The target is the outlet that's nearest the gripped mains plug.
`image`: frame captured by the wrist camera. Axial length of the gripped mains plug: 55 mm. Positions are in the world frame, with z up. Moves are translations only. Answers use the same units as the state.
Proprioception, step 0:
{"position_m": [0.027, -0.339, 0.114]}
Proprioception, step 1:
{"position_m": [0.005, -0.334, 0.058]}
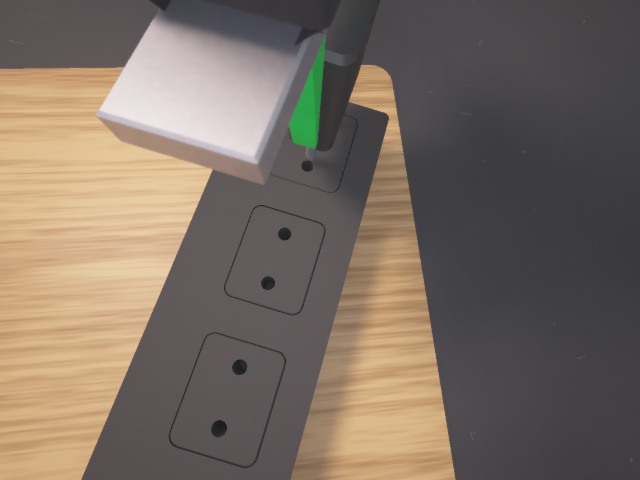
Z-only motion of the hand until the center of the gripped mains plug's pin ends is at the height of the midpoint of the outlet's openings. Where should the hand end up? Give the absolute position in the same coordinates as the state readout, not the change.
[0.005, -0.334, 0.053]

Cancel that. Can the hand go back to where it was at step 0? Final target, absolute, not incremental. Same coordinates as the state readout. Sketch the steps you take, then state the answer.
Now at [0.005, -0.334, 0.058]
Move by [0.022, -0.005, 0.056]
x: 0.005 + 0.022 = 0.027
y: -0.334 - 0.005 = -0.339
z: 0.058 + 0.056 = 0.114
Final answer: [0.027, -0.339, 0.114]
